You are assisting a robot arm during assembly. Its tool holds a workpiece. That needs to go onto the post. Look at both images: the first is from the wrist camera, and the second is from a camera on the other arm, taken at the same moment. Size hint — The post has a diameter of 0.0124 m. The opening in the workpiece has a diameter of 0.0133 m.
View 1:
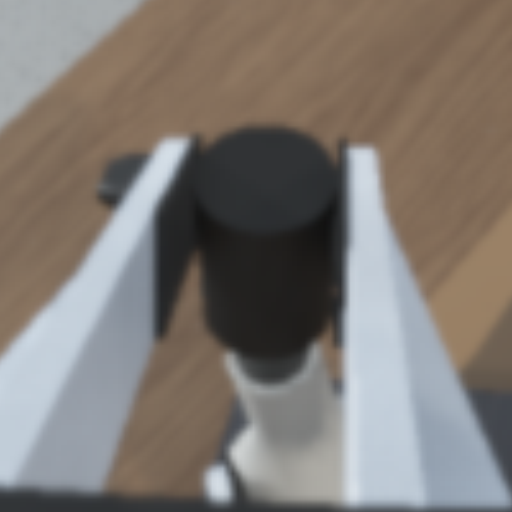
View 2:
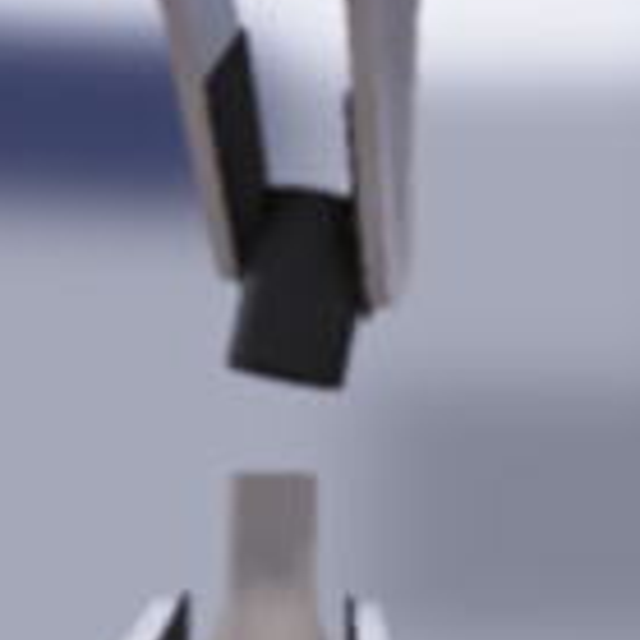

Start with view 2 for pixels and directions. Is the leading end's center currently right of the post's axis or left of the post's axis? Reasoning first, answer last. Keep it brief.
Leading end at (283, 378), post at (272, 473)
Gap along the axis ≈ 12.5 mm
Pushed straight on, it lands at (281, 472)
Its miss has a component of 9.5 px right
Scale that way ≈ 7.51 px/mm
Offset = 9.5 / 7.51 = 1.3 mm
Final answer: right
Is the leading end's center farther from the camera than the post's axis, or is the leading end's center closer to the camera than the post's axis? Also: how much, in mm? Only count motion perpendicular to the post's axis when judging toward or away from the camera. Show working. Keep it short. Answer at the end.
View 2: leading end at (283, 378), post at (272, 473)
View 1: leading end at (267, 308), post at (273, 353)
Let g be the gap along the axis, d the offset away from view 2's camera, and s the offset to the right in view 2
s ≈ 1.3 mm
In view 2 it looks 12.6 mm out along the axis: 1.0 g - 0.04 d = 12.6
In view 1 it looks 5.5 mm out along the axis: 0.58 g + 0.81 d - 0.04 s = 5.5
Solving: g = 12.5 mm, d = -2.1 mm
Final answer: closer, 2.1 mm
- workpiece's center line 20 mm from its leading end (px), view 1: (265, 203)
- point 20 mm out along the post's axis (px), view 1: (241, 263)
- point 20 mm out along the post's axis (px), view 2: (275, 325)
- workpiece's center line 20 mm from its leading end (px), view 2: (314, 234)
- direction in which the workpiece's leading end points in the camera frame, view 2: [-0.20, 0.98, 0.06]
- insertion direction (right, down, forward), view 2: [-0.02, 1.00, 0.04]
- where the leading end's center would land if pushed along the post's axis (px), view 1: (286, 363)
